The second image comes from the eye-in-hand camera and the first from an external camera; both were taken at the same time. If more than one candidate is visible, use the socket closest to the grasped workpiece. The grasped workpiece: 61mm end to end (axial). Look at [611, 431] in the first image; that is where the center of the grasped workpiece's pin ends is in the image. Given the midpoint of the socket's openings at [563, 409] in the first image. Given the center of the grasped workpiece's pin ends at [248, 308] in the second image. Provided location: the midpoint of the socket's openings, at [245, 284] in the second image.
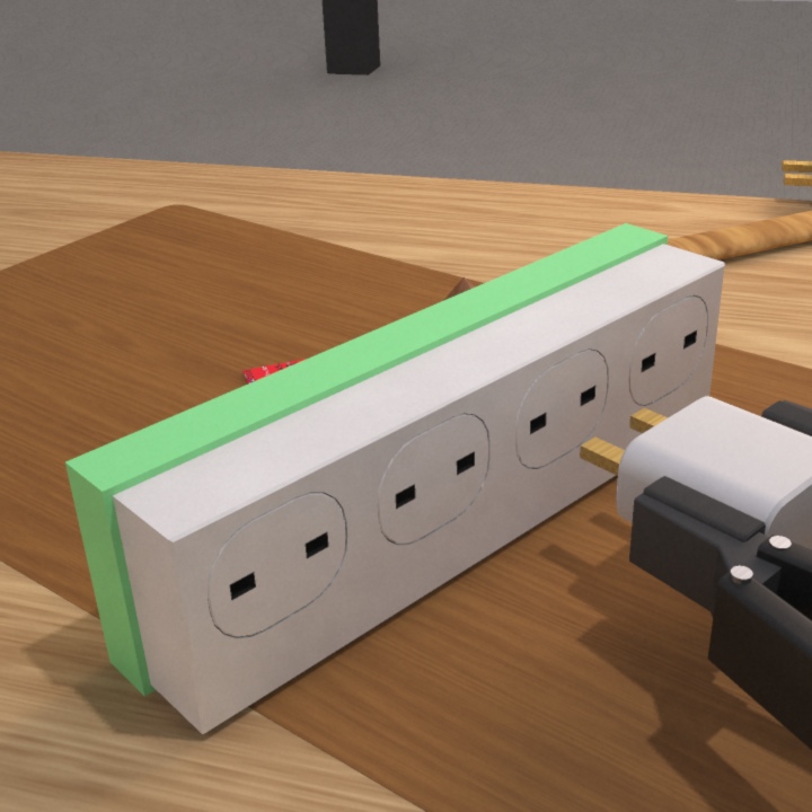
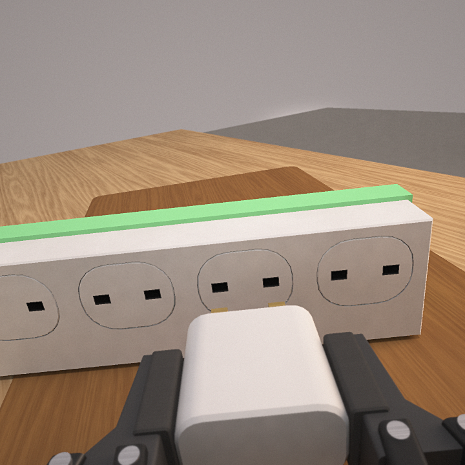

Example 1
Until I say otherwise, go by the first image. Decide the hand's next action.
It's lined up and straight, so slide it straight in.
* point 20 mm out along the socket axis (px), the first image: [618, 434]
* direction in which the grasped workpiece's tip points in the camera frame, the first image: [-0.68, -0.35, 0.65]
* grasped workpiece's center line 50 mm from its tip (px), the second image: [259, 415]
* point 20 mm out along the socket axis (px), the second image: [248, 312]
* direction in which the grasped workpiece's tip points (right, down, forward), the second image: [-0.03, -0.39, 0.92]
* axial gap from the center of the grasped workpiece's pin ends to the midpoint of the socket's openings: 17.4 mm
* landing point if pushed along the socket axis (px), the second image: [245, 285]
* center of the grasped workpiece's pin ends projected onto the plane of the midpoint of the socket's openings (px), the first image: [563, 410]
